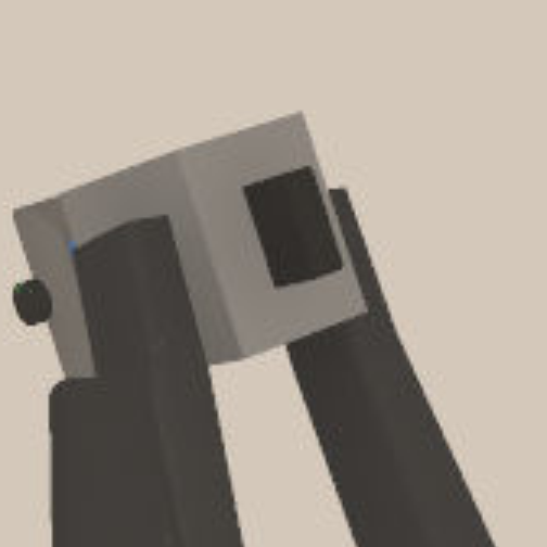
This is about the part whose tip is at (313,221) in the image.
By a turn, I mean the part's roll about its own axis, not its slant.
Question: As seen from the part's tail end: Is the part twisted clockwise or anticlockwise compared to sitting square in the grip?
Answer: Clockwise

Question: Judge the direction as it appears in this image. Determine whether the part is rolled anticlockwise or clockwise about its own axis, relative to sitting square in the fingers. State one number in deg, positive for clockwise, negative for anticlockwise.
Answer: -7.6
